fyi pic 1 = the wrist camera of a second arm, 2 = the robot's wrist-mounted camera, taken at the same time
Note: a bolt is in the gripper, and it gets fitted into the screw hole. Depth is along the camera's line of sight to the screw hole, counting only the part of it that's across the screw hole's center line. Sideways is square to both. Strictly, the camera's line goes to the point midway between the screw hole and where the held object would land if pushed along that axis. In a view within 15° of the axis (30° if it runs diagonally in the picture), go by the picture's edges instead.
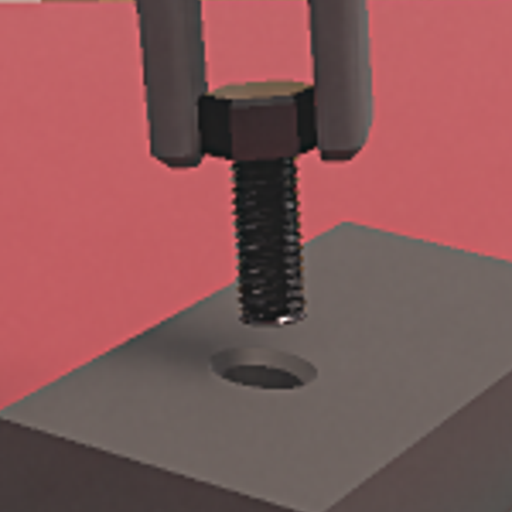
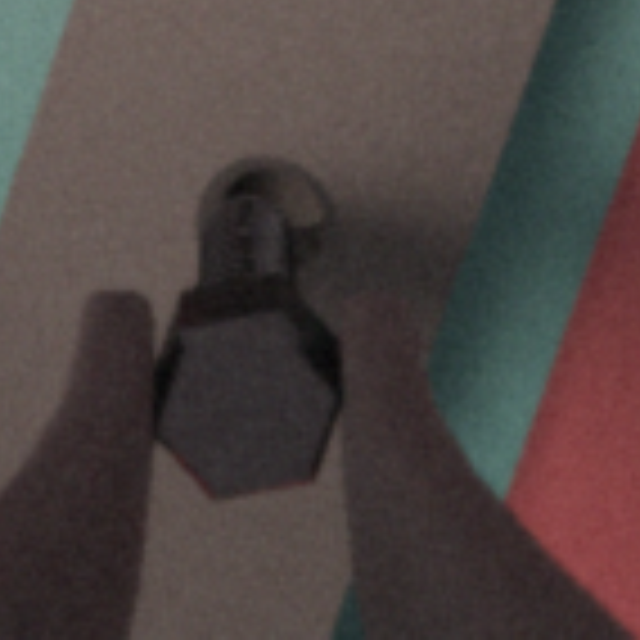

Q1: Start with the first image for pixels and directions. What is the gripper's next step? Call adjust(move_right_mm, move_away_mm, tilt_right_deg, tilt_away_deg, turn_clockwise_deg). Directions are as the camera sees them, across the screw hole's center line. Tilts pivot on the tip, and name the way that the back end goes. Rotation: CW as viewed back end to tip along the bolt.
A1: adjust(-0.4, 1.7, 10, -5, 0)
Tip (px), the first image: [272, 317]
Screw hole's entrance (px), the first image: [263, 368]
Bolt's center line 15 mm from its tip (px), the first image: [264, 189]
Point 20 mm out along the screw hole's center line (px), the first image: [282, 204]
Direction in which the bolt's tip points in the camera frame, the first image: [0.10, 0.96, 0.25]
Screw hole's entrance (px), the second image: [267, 229]
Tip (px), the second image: [246, 239]
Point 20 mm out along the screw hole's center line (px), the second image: [223, 325]
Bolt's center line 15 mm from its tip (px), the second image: [246, 330]
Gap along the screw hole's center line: 6.9 mm
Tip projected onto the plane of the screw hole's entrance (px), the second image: [261, 210]
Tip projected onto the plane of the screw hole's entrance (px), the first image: [266, 373]
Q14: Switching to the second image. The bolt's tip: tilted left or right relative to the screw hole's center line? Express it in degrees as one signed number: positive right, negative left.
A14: -11
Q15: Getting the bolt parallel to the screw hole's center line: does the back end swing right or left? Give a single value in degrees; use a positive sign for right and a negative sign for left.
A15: -11
